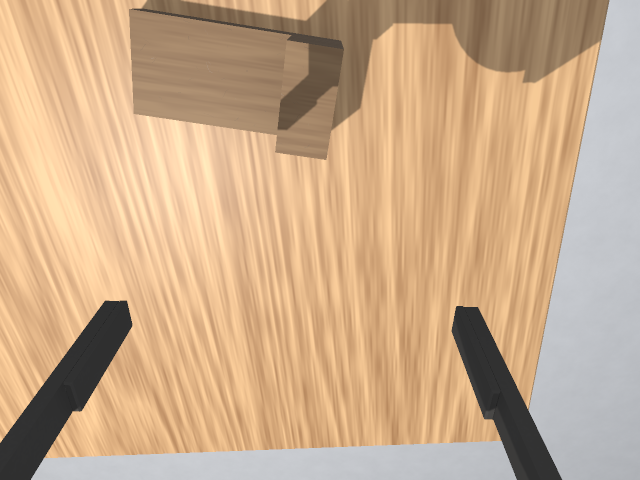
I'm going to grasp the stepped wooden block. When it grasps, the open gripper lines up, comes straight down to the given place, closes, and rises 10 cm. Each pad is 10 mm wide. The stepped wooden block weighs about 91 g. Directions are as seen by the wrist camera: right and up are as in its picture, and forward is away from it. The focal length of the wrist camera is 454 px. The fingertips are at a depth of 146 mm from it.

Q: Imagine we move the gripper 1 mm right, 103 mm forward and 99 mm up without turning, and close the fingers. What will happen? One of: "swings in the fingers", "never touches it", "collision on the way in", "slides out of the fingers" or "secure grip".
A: secure grip

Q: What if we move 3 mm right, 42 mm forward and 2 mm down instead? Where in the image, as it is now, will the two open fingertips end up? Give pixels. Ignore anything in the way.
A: (181, 300) and (431, 305)

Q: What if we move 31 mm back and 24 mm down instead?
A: (80, 425) and (488, 433)
